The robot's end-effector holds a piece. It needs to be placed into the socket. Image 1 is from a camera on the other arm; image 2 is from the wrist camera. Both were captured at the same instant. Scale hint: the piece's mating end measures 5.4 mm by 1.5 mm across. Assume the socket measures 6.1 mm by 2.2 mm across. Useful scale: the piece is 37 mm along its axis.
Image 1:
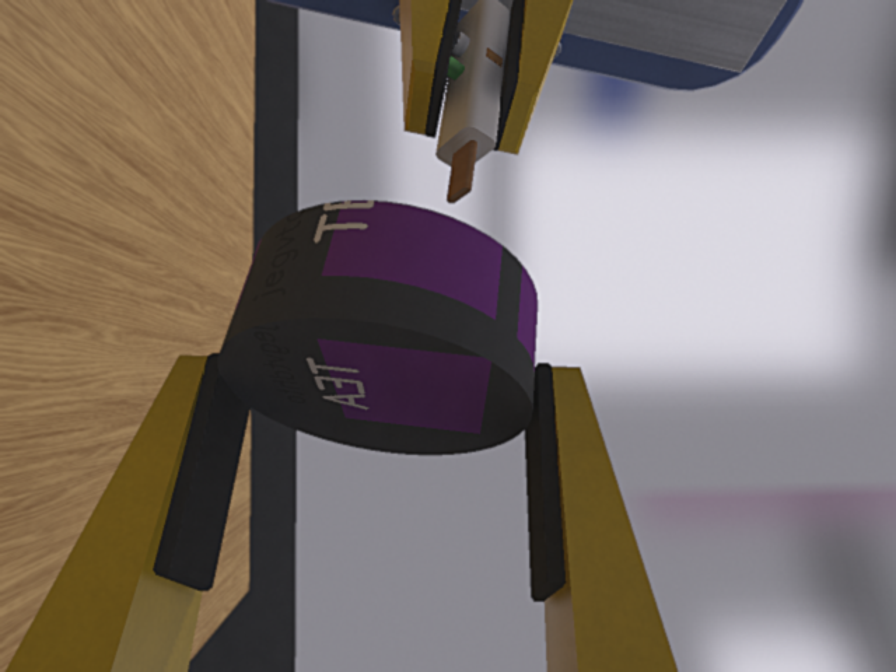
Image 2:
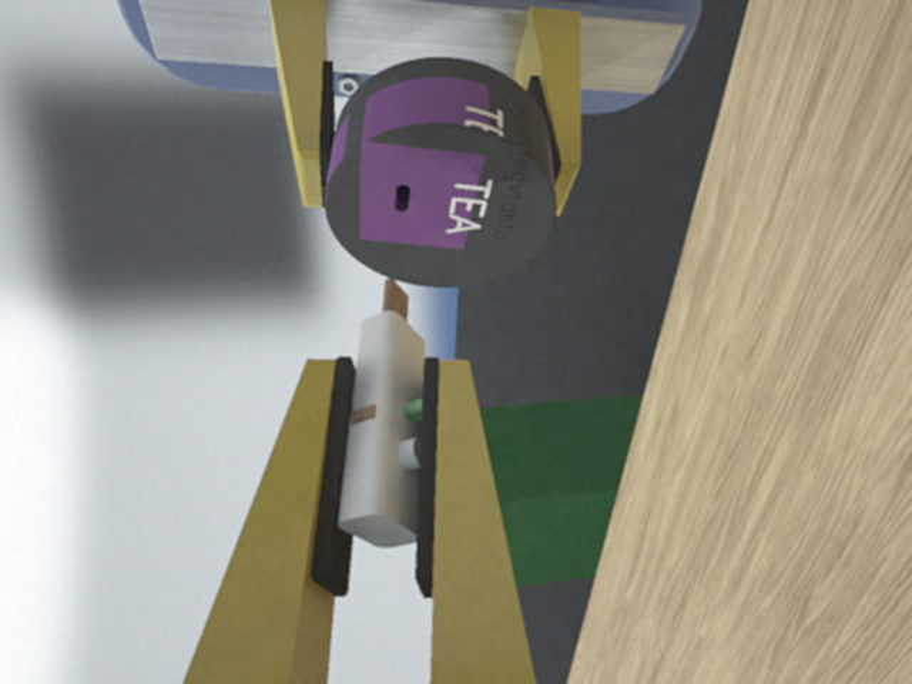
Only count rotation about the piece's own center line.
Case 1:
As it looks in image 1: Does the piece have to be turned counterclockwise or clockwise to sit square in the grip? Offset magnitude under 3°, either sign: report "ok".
Counterclockwise

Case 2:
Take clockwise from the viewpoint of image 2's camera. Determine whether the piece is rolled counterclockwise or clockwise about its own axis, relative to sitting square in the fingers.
Counterclockwise

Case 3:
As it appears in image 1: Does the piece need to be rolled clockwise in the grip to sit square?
No

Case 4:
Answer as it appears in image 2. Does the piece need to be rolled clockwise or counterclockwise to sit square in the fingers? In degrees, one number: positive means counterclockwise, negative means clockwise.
-29
